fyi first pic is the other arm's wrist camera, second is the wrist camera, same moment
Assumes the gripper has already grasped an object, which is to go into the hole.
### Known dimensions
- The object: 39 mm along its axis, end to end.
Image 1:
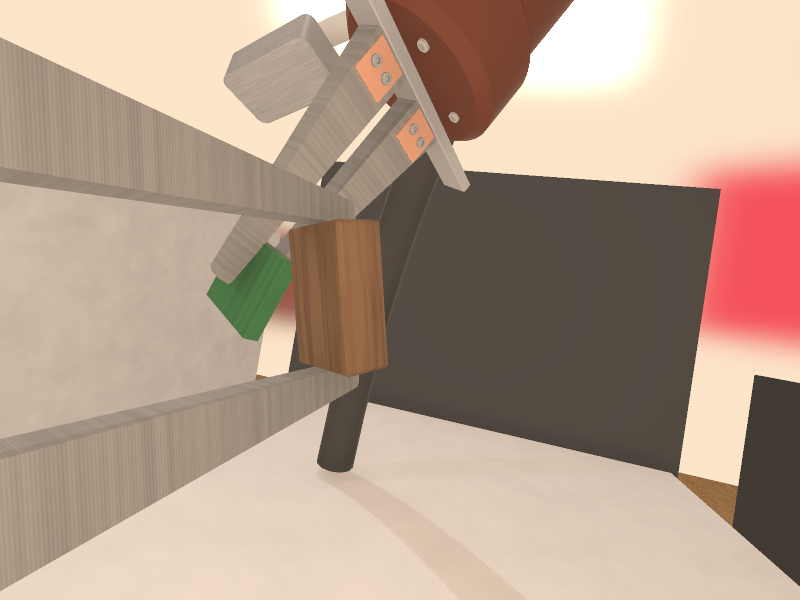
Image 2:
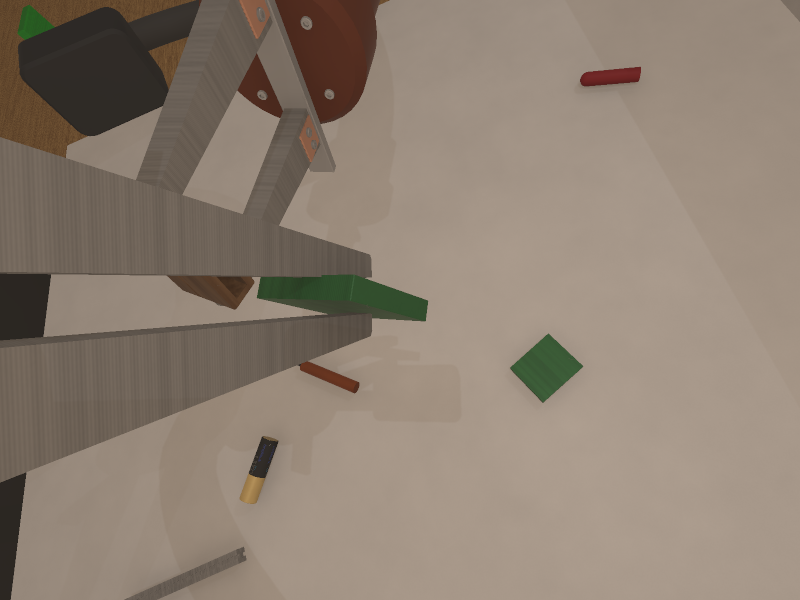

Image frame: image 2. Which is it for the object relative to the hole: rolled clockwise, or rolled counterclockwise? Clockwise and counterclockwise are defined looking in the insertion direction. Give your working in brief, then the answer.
Across its leading end, its midline runs from [300, 308] to [303, 288]
Matched to the hole, that would run from [297, 306] to [306, 290]
So it's rolled about 24° counterclockwise
So: counterclockwise
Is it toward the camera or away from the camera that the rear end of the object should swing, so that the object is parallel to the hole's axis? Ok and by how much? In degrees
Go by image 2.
away, 22°
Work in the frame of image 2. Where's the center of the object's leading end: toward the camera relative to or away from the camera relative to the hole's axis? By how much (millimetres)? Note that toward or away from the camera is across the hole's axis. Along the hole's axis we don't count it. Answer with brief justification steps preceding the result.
Image 2: leading end at [301, 298], hole at [219, 266]
Image 1: leading end at [271, 302], hole at [313, 294]
Let g be the gap along the axis, d the offset away from image 2's camera, and s the offset downward in image 2
s ≈ 1.5 mm
In image 2 it looks 26.8 mm out along the axis: 0.75 g + 0.67 d = 26.8
In image 1 it looks 3.7 mm across the axis (down is positive): 0.97 d + 0.25 s = 3.7
Solving: g = 32.7 mm, d = 3.4 mm
So: away, 3.4 mm
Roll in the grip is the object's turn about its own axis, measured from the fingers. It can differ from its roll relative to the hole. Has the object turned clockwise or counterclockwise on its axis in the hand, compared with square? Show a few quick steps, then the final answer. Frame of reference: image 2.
Across its leading end, its midline runs from [300, 308] to [303, 288]
Square in the fingers, that would run from [302, 308] to [301, 288]
So it's rolled about 13° clockwise
So: clockwise
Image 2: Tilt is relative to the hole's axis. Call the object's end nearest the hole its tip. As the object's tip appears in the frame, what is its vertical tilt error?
Tip tilted down
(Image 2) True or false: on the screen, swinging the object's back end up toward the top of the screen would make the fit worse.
True
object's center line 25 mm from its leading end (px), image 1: [244, 276]
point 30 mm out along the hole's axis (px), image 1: [273, 292]
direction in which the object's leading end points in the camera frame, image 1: [0.65, 0.43, -0.62]
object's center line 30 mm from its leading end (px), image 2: [369, 300]
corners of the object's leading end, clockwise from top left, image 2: [260, 276], [339, 298], [336, 316], [256, 298]
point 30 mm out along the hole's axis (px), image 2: [290, 289]
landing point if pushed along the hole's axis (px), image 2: [225, 272]
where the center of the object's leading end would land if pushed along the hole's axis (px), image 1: [314, 306]
